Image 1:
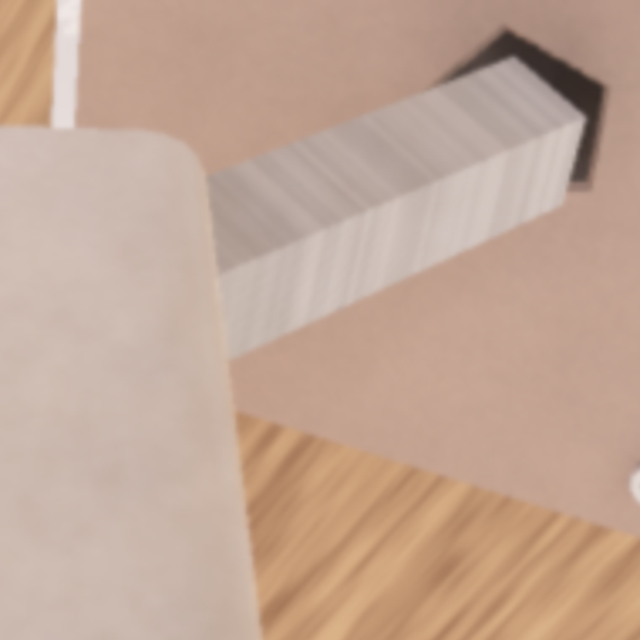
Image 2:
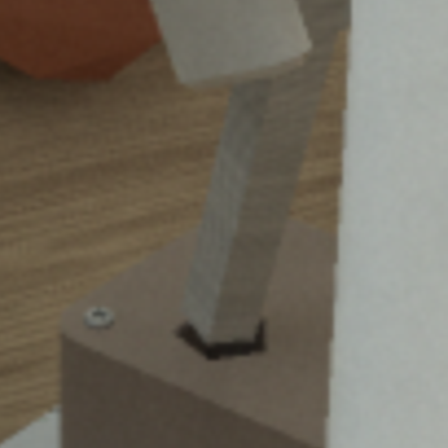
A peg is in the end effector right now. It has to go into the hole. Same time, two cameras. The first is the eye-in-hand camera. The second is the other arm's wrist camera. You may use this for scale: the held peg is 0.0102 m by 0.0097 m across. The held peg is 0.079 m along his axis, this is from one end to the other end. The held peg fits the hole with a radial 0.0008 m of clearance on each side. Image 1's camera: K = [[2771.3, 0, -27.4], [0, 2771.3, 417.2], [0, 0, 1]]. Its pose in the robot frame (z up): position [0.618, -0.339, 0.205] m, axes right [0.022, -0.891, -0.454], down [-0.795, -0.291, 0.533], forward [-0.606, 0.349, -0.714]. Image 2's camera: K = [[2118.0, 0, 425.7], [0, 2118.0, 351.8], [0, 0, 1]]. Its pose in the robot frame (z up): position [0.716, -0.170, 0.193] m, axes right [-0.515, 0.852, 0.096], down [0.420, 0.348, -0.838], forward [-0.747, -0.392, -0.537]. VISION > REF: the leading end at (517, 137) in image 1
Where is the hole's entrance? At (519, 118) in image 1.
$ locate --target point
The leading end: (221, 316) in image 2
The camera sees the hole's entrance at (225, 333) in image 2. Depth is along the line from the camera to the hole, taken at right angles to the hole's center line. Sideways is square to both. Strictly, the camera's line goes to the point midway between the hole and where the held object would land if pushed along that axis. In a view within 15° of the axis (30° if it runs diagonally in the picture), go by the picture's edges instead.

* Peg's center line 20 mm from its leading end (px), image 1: (343, 211)
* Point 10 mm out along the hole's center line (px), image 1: (471, 189)
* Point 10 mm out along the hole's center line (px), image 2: (228, 267)
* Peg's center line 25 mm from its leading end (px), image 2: (255, 182)
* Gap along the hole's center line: 2.5 mm
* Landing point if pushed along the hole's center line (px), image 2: (221, 332)
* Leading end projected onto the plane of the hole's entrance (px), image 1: (529, 120)
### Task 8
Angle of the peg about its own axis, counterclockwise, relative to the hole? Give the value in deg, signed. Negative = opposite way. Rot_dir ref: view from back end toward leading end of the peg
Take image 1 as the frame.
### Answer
-1
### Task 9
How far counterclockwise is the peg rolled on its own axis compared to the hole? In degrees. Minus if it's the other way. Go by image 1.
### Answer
-1
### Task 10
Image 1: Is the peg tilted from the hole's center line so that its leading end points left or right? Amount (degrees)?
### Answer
18° right
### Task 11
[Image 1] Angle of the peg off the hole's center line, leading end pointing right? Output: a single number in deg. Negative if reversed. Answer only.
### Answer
18
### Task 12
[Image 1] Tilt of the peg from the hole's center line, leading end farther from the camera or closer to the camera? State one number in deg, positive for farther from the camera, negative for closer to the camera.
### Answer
3
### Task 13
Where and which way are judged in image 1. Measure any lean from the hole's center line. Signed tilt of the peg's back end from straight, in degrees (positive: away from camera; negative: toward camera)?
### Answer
-3°
